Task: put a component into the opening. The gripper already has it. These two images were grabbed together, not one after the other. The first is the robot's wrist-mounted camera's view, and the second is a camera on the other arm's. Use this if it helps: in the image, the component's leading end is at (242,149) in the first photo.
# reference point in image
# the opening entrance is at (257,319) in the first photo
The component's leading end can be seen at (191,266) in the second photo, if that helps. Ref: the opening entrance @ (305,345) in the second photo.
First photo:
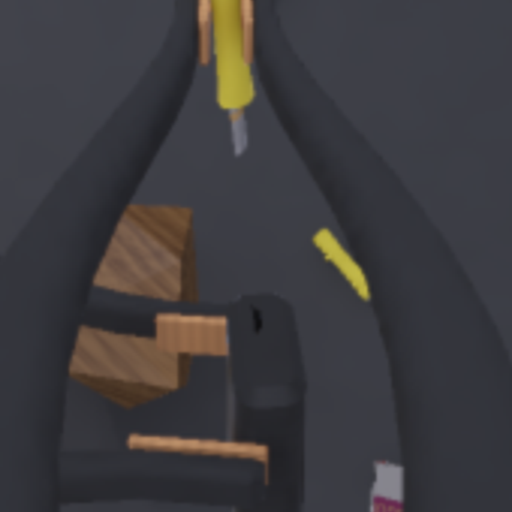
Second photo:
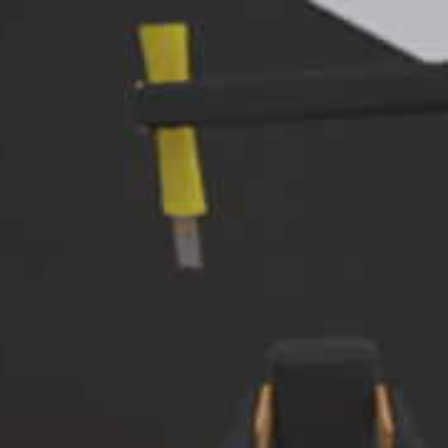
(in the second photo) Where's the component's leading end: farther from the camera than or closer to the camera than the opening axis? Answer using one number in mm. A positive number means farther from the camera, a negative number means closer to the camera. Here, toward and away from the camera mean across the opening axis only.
-1.9
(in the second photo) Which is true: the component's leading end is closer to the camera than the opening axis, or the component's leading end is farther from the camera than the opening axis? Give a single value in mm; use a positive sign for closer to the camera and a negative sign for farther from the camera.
1.9
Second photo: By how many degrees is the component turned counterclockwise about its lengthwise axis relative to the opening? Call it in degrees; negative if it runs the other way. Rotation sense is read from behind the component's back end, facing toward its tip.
-28
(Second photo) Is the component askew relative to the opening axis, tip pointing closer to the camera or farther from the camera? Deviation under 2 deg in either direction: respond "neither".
Farther
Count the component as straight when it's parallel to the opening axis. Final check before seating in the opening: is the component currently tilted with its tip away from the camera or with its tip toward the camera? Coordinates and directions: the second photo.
It is tilted with its tip 5° away from the camera.
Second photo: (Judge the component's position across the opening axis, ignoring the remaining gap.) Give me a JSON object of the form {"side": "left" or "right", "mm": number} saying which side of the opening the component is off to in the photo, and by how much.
{"side": "left", "mm": 21.1}
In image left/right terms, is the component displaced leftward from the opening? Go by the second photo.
Yes
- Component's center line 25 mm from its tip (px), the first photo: (227,18)
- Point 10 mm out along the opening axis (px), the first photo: (257,269)
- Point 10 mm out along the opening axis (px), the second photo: (305,296)
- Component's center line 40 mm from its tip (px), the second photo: (162,27)
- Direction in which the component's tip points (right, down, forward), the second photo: [0.04, 0.91, 0.41]
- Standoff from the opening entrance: 16.7 mm
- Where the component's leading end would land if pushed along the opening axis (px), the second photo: (196,352)
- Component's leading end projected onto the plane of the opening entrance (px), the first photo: (242,226)
